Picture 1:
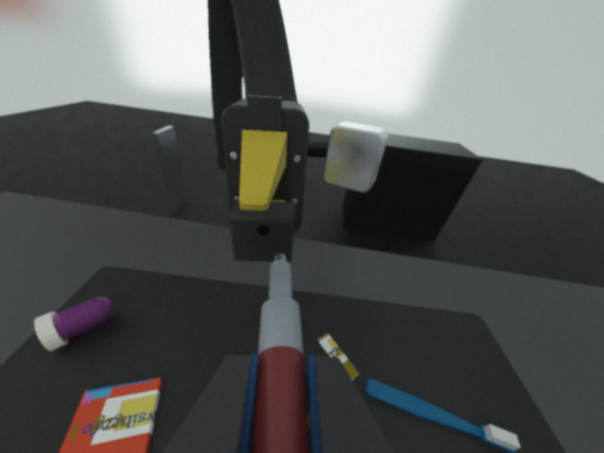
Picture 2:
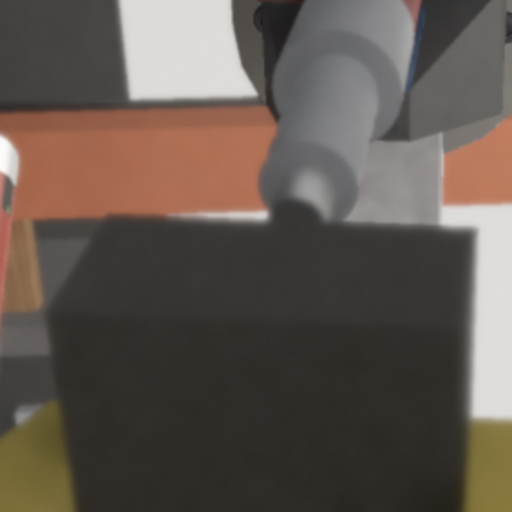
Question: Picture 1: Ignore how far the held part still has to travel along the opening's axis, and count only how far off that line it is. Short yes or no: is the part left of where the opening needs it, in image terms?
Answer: No

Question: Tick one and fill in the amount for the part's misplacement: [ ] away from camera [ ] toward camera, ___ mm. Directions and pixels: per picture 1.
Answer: Away from camera, 7.2 mm

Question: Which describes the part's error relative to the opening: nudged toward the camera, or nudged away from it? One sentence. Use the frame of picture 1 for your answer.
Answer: It's nudged away from the camera.

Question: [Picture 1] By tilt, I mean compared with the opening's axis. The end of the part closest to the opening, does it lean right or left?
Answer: It leans left.

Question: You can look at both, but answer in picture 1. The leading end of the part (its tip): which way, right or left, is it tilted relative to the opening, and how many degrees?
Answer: Left, 2°
